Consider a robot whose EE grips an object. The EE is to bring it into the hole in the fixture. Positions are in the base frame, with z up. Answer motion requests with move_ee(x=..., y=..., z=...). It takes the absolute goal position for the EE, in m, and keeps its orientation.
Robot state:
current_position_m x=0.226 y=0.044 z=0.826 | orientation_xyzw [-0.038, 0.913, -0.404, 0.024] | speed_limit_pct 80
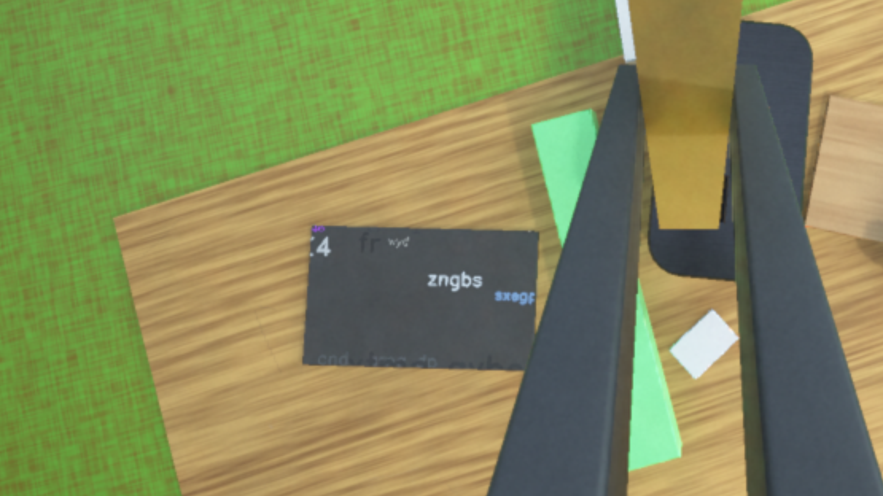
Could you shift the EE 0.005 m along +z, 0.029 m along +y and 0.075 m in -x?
move_ee(x=0.151, y=0.073, z=0.831)
